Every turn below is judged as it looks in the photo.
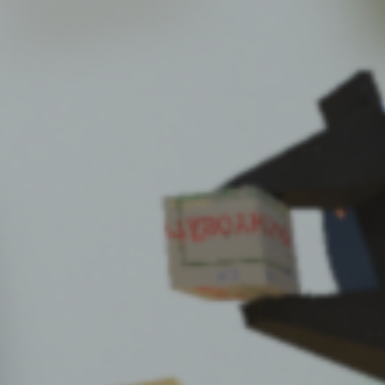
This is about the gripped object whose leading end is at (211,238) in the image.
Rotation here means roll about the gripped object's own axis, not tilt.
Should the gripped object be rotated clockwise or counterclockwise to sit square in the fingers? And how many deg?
9° counterclockwise

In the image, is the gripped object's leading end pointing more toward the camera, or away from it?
Toward

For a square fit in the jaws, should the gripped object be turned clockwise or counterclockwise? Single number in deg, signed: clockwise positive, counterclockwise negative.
-9
